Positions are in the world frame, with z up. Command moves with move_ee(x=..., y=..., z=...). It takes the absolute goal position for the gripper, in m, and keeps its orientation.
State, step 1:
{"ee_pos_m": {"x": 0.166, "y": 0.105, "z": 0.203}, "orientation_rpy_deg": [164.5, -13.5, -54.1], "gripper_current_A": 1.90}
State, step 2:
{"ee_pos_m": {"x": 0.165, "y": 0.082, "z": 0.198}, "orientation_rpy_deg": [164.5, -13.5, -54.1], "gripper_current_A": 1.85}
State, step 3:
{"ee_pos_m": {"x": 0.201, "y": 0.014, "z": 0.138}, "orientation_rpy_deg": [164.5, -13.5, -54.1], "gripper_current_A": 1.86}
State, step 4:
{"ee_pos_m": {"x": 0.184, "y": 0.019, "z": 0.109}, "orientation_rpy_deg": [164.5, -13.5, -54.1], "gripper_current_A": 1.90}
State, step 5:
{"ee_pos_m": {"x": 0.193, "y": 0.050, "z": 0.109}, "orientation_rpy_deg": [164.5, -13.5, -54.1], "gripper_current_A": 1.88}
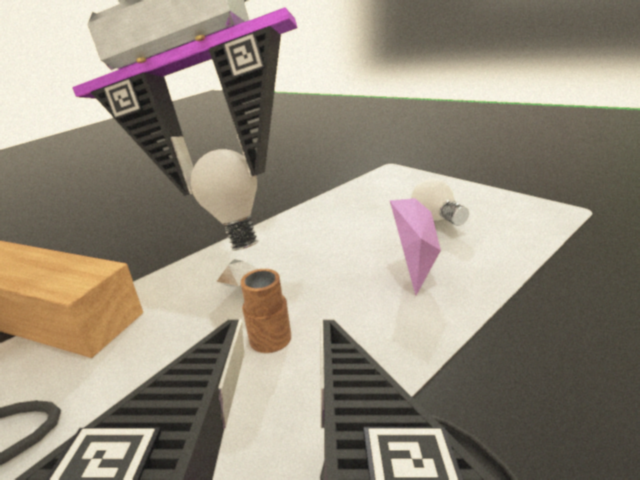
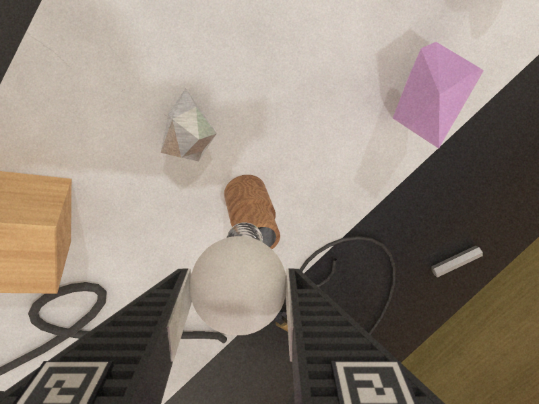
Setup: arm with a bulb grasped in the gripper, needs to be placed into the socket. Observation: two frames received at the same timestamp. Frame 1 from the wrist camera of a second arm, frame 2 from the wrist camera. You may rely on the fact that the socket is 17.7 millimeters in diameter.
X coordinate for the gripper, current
0.193

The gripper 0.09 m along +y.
move_ee(x=0.193, y=0.140, z=0.109)

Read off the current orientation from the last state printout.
[164.5, -13.5, -54.1]

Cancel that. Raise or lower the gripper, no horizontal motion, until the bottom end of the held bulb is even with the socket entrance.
move_ee(x=0.193, y=0.050, z=0.096)

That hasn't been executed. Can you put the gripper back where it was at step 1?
move_ee(x=0.166, y=0.105, z=0.203)
